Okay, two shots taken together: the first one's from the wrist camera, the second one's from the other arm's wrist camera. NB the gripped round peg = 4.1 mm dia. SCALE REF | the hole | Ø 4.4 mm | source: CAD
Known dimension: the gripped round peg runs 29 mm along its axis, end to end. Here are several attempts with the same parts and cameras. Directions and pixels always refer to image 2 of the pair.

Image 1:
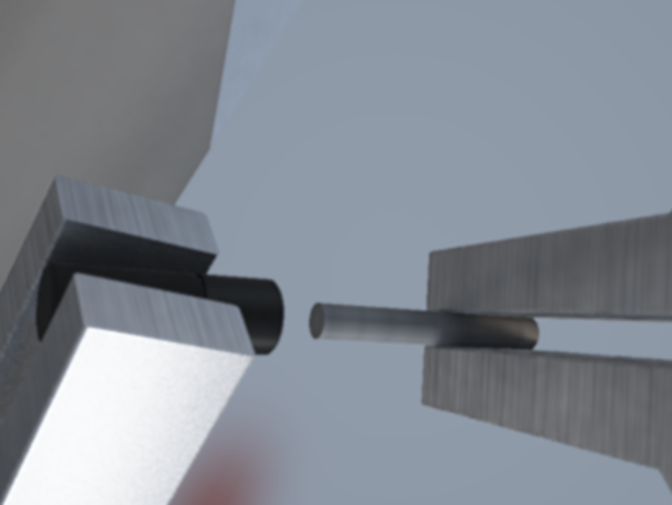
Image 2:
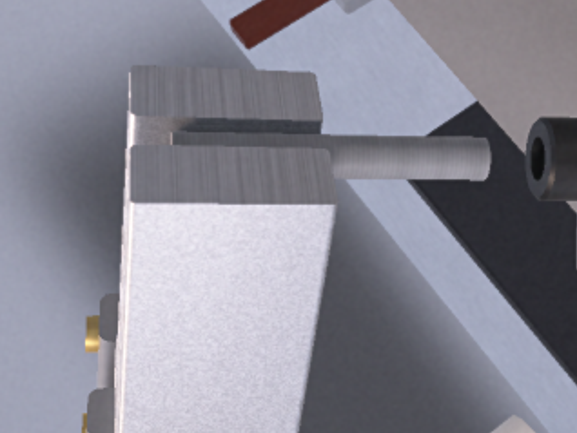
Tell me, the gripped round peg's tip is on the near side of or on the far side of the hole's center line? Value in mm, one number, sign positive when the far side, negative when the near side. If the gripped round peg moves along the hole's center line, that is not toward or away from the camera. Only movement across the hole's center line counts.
-0.1
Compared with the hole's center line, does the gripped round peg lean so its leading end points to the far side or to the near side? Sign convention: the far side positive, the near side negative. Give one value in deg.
0.1
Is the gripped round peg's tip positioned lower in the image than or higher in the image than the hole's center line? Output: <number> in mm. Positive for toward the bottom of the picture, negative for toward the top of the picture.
0.1
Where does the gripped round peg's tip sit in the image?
(484, 158)
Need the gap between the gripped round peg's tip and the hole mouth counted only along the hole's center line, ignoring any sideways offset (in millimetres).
5.5

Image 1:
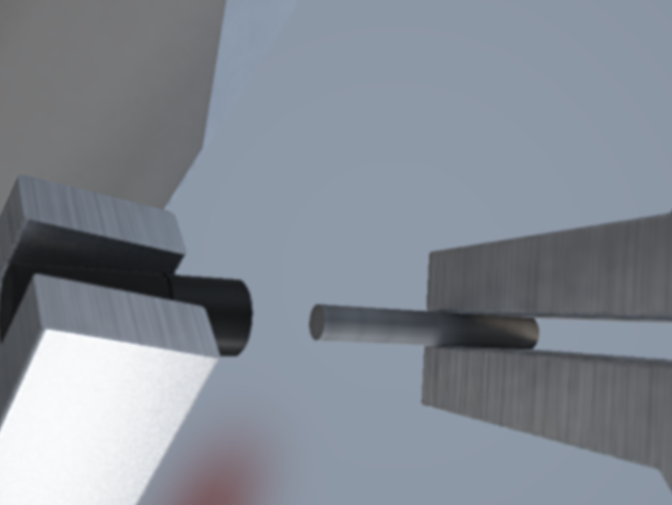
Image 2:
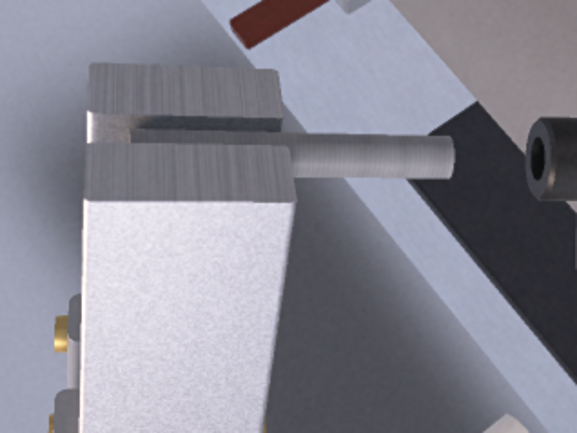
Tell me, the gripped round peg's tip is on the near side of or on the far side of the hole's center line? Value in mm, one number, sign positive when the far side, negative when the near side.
0.0
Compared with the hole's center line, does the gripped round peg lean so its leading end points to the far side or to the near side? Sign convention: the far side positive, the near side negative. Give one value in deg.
0.0
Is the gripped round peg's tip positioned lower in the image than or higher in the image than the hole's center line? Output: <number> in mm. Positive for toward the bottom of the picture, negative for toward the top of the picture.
0.0
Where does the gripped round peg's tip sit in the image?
(448, 157)
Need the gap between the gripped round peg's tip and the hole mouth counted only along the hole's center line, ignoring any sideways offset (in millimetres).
9.1

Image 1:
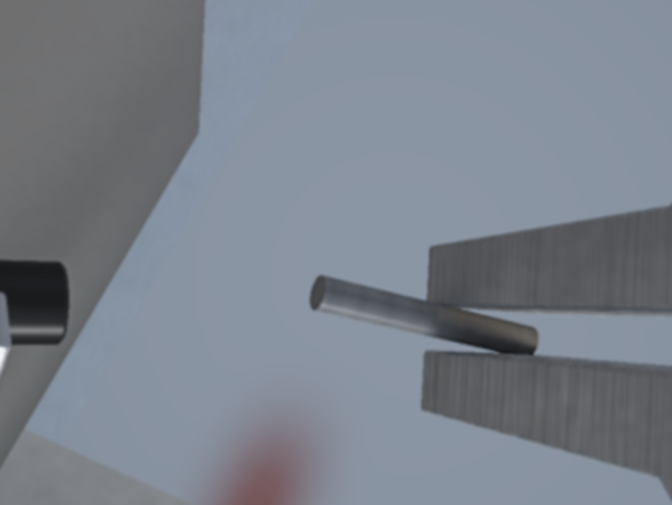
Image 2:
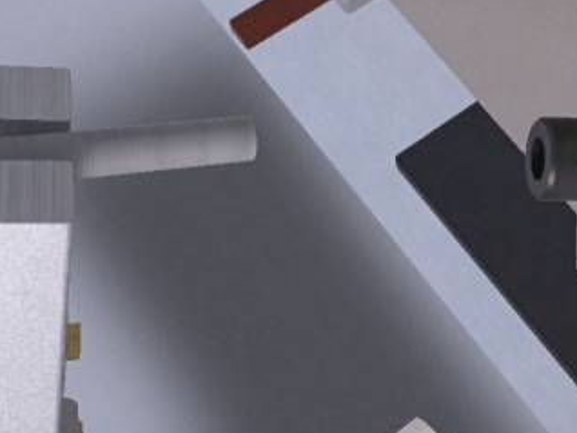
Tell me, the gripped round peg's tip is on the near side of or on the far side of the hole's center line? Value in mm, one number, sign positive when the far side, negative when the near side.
0.8
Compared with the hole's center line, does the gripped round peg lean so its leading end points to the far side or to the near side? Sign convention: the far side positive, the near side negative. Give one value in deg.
9.0
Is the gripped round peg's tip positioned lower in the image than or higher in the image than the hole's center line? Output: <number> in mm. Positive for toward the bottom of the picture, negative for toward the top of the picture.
-1.5
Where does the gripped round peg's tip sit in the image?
(250, 138)
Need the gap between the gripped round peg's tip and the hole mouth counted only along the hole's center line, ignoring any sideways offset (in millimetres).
27.9
